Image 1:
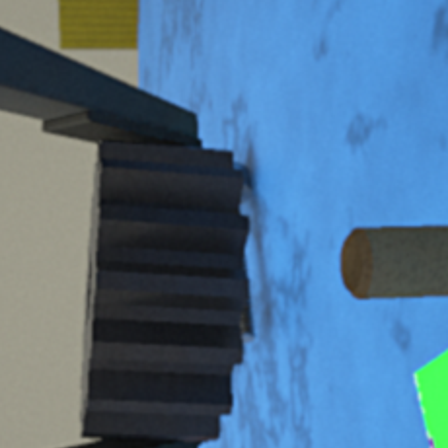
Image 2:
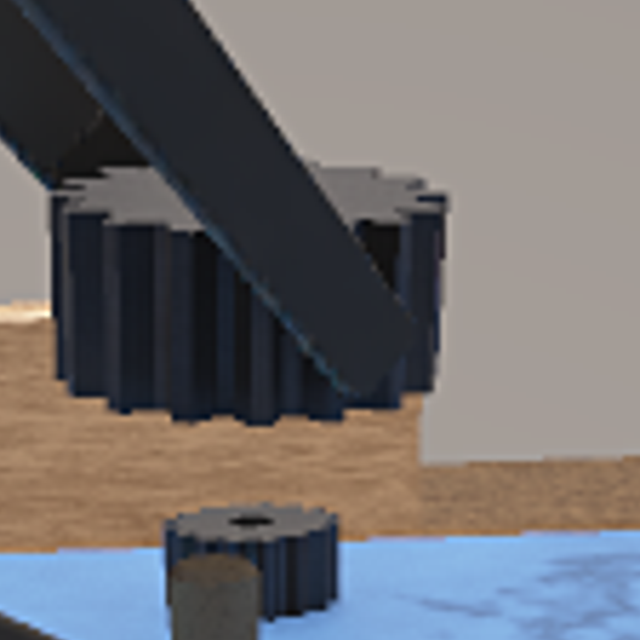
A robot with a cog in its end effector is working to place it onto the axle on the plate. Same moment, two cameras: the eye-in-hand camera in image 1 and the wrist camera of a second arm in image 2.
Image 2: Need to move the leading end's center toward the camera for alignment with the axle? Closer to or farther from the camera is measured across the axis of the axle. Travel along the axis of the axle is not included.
Yes

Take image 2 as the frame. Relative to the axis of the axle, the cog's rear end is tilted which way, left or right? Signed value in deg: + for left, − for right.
-2

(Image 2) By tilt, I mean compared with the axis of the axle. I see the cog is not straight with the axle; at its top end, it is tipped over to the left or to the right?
It is tipped to the right.

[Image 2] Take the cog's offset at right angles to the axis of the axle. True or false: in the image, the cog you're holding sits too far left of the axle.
False

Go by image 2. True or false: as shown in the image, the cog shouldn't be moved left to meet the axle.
False

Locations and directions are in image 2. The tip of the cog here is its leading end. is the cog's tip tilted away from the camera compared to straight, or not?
yes

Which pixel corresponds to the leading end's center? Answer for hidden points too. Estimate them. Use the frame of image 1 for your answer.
(213, 295)

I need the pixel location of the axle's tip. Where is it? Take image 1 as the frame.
(350, 263)

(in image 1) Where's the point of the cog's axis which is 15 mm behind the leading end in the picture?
(121, 290)

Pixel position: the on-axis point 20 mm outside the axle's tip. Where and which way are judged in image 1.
(224, 267)

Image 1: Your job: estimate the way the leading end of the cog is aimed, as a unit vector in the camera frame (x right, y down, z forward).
[0.99, 0.06, 0.12]

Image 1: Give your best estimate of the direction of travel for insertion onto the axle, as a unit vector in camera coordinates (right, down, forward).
[0.99, -0.03, 0.12]

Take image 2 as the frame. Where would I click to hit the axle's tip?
(213, 562)

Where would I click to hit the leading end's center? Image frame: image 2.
(246, 375)

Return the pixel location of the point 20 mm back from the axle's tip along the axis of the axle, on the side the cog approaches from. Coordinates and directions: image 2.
(208, 389)

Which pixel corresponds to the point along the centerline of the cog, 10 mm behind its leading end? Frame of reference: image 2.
(247, 286)

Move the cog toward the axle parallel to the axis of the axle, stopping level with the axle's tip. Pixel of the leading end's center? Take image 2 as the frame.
(249, 549)

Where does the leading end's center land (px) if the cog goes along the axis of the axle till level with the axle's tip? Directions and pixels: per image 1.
(335, 291)
